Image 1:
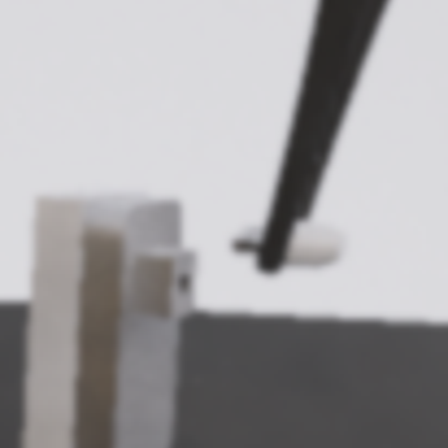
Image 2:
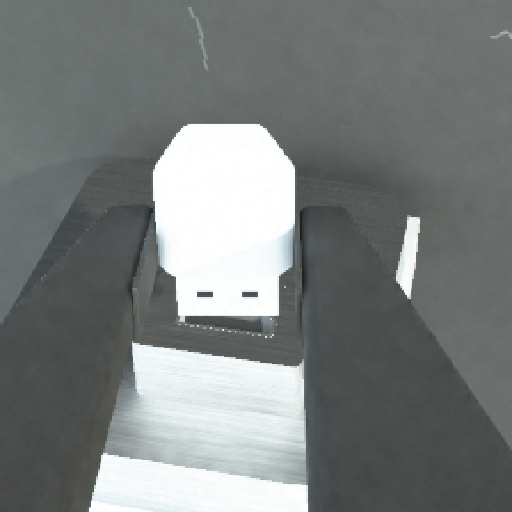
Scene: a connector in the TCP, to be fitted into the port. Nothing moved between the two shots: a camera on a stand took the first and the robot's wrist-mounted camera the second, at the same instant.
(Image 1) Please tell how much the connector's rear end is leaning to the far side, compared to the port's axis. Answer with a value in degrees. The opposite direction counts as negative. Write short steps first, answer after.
If it were straight, the connector would be seen about 78° from end-on
It's seen about 78° from end-on
Its rear end leans 78 - 78 = 0°
Answer: 0
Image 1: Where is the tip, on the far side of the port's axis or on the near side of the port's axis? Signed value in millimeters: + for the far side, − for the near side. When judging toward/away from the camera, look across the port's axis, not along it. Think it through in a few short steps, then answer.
Image 1: tip at (236, 240), port at (184, 283)
Image 2: tip at (228, 305), port at (227, 316)
Let g be the gap along the axis, d the offset away from image 1's camera, and s the offset downward in image 1
s ≈ -12.7 mm
In image 1 it looks 13.2 mm out along the axis: 0.97 g + 0.24 d = 13.2
In image 2 it looks 0.2 mm across the axis (right is positive): -0.94 d + 0.34 s = 0.2
Solving: g = 14.8 mm, d = -4.8 mm
Answer: -4.8
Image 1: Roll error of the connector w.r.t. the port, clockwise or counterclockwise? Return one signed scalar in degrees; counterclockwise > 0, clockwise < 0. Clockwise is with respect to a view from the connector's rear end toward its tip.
12
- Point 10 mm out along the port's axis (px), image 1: (220, 286)
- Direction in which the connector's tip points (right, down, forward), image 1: [-0.96, -0.10, 0.27]
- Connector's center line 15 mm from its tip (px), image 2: (225, 223)
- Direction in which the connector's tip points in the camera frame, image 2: [-0.01, 0.80, 0.60]
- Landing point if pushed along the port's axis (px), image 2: (231, 379)
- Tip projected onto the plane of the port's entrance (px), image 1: (184, 236)
